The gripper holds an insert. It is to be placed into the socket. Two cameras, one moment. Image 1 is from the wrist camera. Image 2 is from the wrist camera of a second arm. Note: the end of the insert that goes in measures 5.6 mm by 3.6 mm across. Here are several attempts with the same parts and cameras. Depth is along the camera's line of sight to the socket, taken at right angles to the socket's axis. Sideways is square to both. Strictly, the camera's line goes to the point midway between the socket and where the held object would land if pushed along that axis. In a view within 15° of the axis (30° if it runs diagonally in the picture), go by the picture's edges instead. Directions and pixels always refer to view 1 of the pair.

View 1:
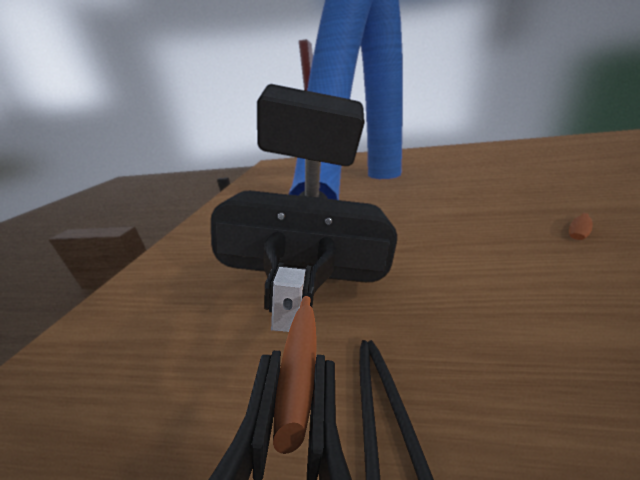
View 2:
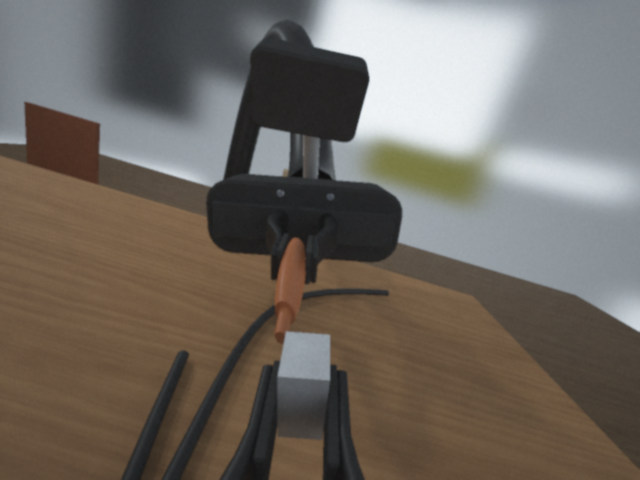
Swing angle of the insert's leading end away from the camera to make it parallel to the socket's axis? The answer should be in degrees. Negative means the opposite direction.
-1

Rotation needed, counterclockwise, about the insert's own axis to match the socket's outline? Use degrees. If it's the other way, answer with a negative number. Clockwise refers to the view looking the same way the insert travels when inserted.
17

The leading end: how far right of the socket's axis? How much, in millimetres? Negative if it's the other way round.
7.6

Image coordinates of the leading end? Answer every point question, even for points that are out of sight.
(305, 301)

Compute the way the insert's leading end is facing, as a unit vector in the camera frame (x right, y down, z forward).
[0.02, -0.33, 0.94]

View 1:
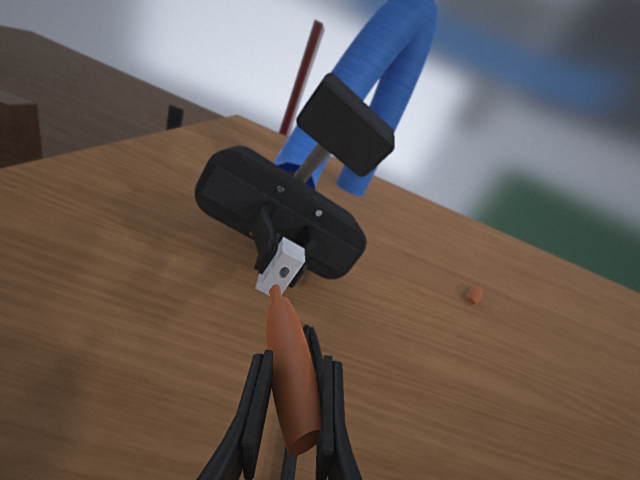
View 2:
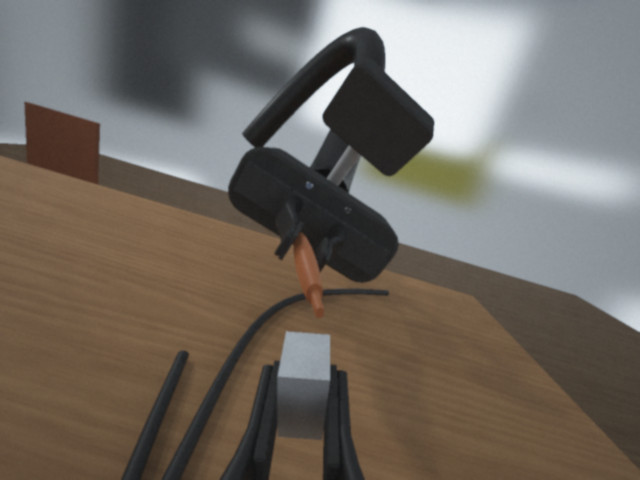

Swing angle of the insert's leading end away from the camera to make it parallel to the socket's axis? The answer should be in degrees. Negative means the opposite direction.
5

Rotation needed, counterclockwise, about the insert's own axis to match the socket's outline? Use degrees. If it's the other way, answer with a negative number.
3

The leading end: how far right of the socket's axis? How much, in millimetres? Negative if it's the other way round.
-3.5

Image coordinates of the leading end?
(274, 289)

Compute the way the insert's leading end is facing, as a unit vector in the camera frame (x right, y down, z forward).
[-0.27, -0.48, 0.83]

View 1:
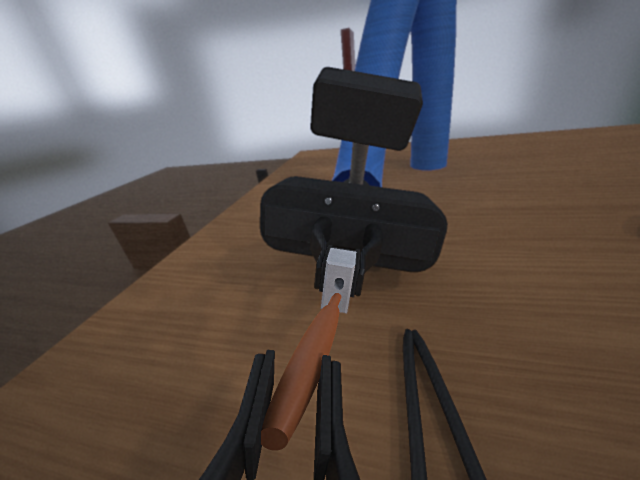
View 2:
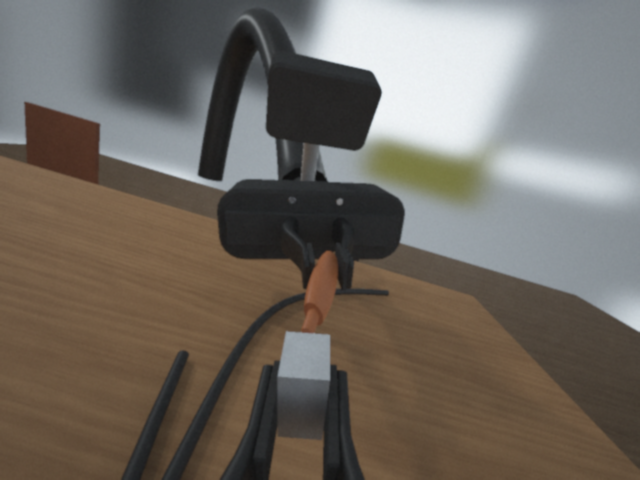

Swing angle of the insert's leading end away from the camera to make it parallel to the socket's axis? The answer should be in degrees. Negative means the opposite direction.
4

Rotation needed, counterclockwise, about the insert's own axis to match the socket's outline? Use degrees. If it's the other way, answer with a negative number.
27

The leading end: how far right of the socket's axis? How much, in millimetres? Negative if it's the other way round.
-0.1

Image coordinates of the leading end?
(336, 297)

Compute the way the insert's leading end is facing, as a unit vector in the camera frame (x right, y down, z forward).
[0.31, -0.39, 0.87]

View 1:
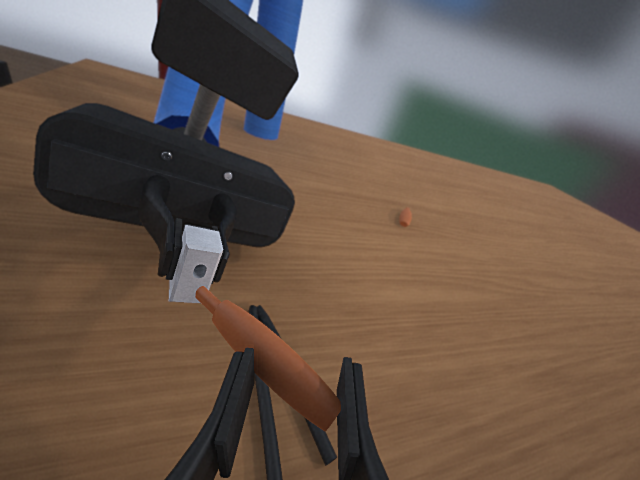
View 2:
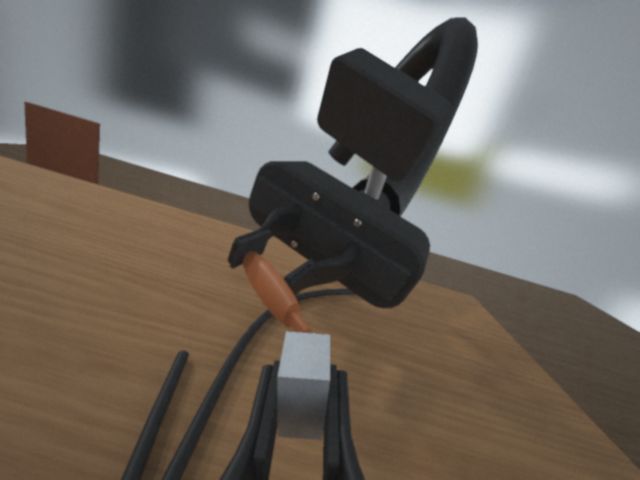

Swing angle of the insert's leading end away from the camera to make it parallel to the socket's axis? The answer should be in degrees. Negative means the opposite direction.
14

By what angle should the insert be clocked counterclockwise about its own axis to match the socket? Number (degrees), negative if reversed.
-11

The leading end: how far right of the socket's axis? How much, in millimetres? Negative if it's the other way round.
-0.6

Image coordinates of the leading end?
(199, 291)

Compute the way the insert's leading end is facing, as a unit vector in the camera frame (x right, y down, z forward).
[-0.78, -0.54, 0.32]

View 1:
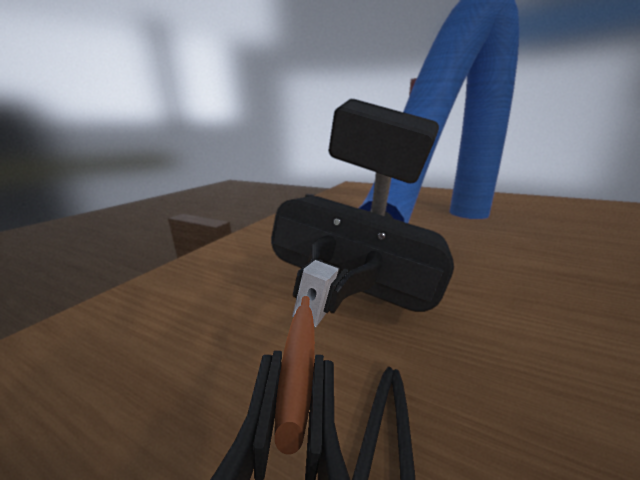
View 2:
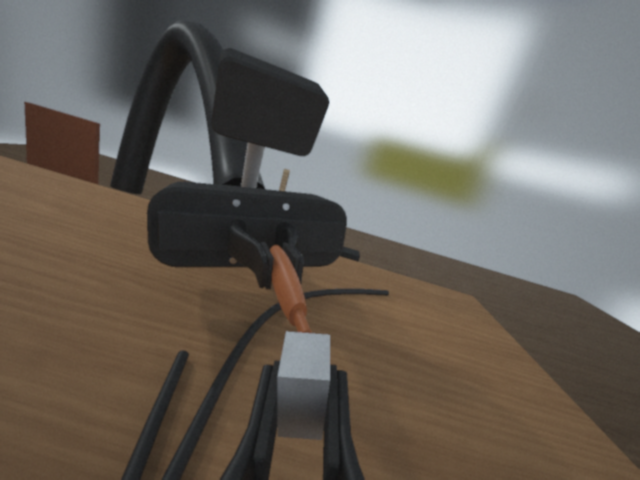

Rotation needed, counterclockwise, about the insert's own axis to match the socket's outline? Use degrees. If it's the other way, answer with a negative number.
-7

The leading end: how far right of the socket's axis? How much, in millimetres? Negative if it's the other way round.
0.1

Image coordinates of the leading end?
(305, 301)

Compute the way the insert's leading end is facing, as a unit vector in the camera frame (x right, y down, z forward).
[0.02, -0.33, 0.94]

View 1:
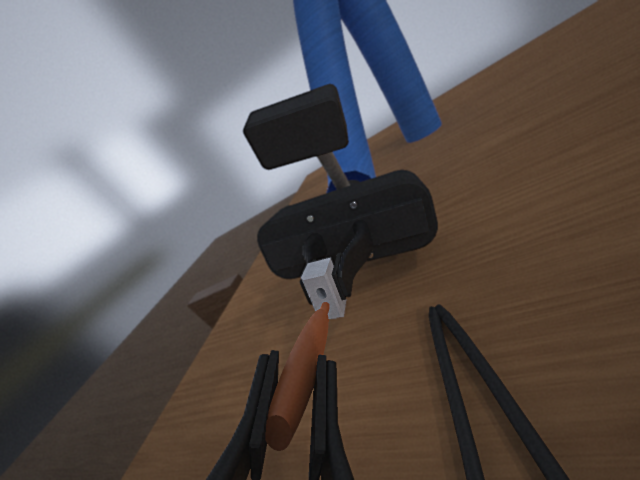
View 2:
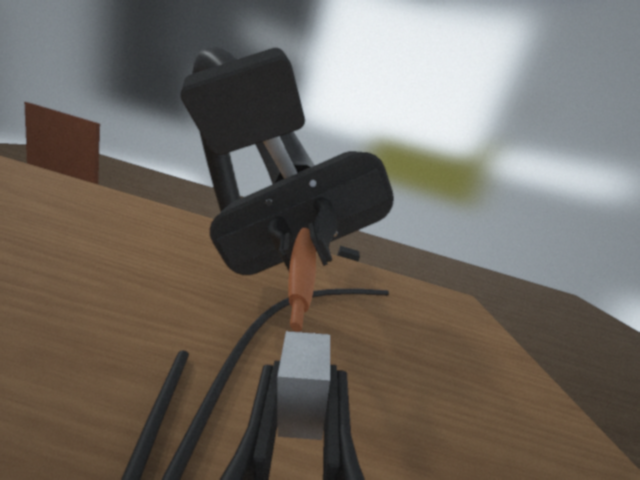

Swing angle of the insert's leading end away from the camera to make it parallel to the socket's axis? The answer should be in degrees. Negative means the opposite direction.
-7

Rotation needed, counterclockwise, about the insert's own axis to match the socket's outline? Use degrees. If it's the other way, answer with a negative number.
26

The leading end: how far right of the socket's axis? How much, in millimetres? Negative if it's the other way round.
3.6

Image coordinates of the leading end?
(325, 307)

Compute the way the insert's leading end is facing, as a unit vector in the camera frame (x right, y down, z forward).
[0.21, -0.27, 0.94]
